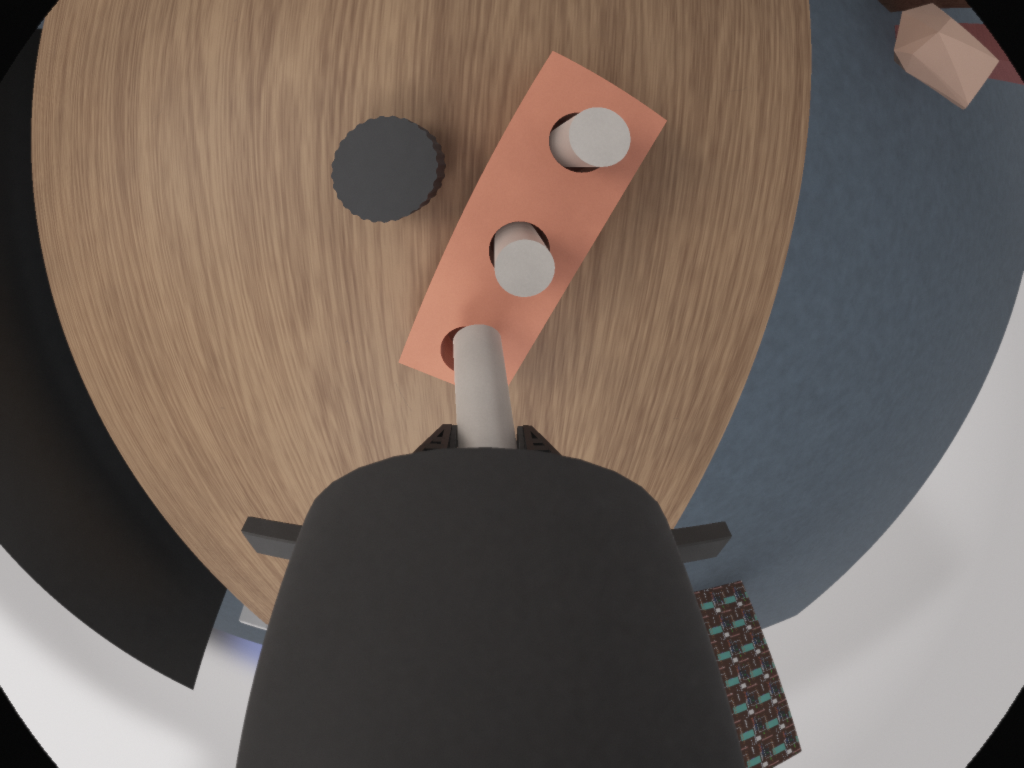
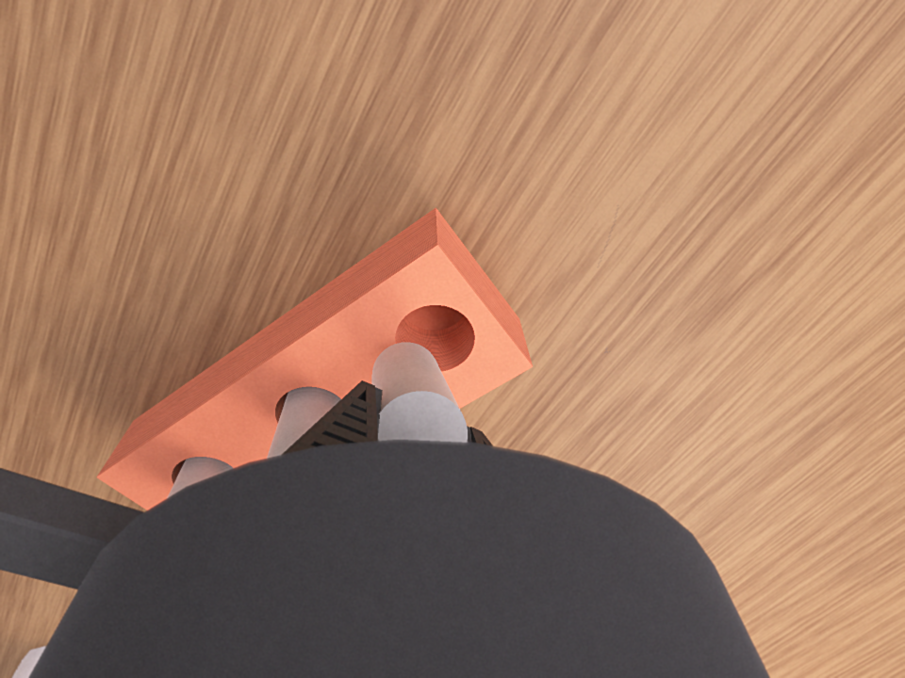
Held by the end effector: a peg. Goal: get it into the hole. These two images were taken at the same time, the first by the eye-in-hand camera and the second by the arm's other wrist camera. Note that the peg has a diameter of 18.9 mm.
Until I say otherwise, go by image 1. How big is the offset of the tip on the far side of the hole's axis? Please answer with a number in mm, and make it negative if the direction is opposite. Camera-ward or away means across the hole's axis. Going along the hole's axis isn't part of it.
-9.7
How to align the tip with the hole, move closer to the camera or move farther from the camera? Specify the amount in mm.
9.7 mm farther
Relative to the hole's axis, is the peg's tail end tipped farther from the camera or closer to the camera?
Farther
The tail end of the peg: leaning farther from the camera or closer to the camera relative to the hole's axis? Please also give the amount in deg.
21.1° farther
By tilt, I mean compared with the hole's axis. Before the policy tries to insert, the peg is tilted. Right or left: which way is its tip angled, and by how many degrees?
Left, 8.1 degrees
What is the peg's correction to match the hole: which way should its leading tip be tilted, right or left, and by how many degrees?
Right, 8.1 degrees
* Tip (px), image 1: (477, 341)
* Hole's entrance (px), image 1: (467, 351)
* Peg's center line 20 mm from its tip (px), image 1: (481, 382)
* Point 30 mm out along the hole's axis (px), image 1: (462, 390)
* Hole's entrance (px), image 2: (435, 339)
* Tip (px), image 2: (405, 374)
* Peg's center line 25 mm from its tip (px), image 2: (411, 400)
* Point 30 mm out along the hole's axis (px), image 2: (437, 404)
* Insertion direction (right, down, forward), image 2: [-0.04, -0.54, 0.84]
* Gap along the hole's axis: 9.1 mm
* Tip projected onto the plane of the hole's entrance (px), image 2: (406, 356)
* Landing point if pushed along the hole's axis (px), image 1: (478, 331)
